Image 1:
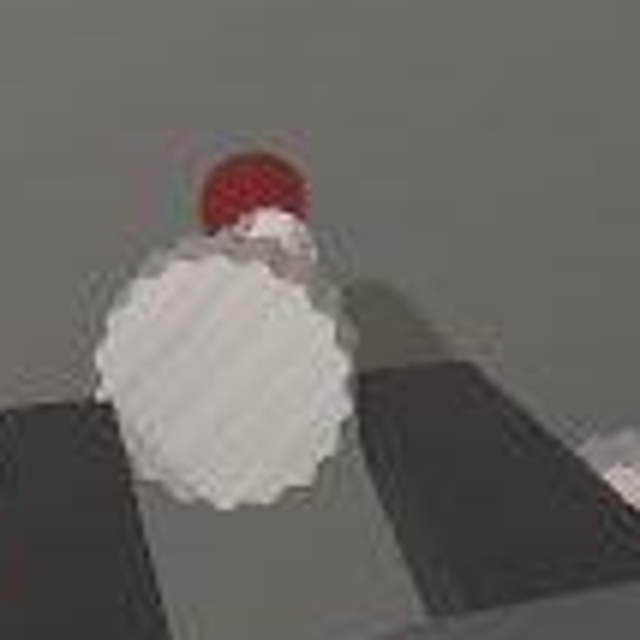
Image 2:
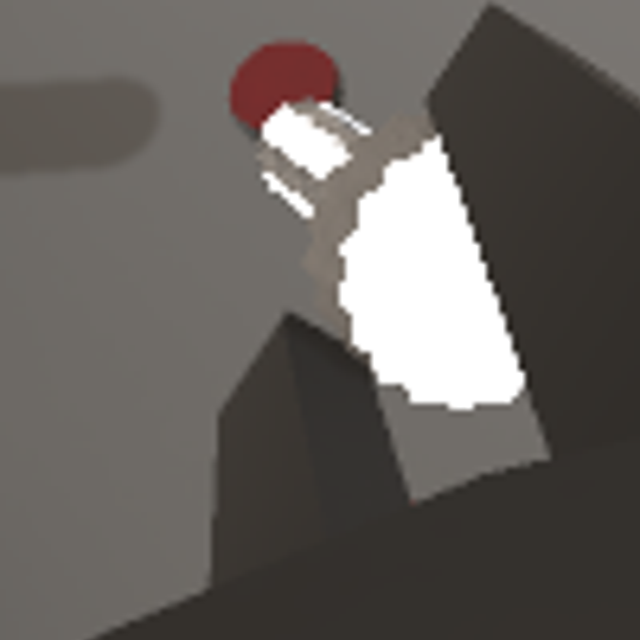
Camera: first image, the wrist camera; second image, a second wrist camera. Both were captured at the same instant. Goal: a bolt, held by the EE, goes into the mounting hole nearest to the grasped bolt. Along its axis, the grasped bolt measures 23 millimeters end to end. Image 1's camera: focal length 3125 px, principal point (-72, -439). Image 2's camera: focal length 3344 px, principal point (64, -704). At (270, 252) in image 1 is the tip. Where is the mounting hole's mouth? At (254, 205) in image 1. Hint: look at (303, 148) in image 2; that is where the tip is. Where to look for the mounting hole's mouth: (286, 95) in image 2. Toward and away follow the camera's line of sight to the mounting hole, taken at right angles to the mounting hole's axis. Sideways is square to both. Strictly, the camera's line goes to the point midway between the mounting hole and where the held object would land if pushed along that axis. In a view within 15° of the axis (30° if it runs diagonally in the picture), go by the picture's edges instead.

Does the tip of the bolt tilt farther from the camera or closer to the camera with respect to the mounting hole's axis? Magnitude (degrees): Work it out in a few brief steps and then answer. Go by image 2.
Tip at (303, 148)
20 mm back along its center line: (444, 251)
If it were straight, that would be at (384, 337)
The difference has a component of 48.7 px closer to the camera
At about 20.73 px/mm, that's 48.7 / 20.73 = 2.3 mm
Its tail end leans asin(2.3 / 20) = 7° that way, so its tip points farther from the camera
=> Farther, 7 degrees

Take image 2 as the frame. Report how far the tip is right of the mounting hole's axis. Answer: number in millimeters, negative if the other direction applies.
-0.2
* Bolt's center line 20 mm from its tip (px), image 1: (229, 361)
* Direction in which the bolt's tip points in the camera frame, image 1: [0.20, -0.04, 0.98]
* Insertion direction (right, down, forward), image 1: [-0.03, -0.04, 1.00]
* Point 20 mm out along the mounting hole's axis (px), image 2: (360, 269)
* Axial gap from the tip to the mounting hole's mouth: 7.6 mm
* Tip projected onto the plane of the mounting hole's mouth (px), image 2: (278, 87)
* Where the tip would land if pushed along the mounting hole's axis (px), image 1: (252, 216)

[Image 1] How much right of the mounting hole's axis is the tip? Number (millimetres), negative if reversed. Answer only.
-0.4
